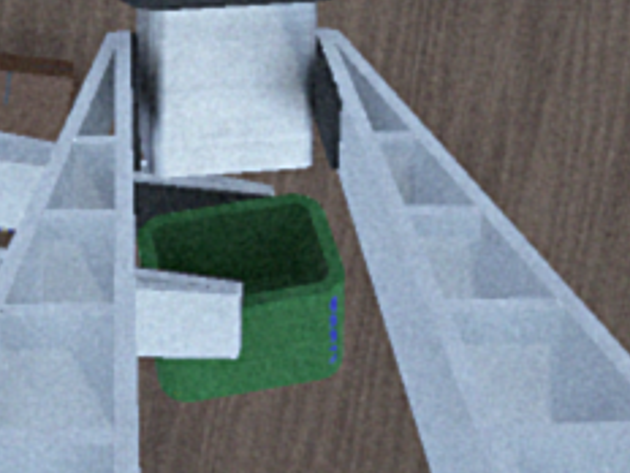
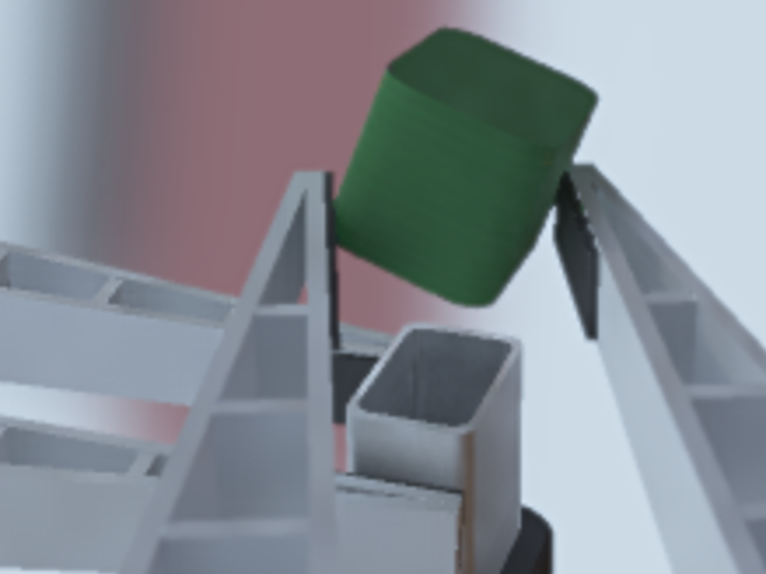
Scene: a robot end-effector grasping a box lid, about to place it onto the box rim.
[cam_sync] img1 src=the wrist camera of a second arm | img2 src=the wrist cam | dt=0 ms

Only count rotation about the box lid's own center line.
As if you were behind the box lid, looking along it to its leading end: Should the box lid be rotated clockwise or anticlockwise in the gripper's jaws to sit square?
anticlockwise
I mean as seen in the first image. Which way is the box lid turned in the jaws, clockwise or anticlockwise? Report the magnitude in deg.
anticlockwise, 22°
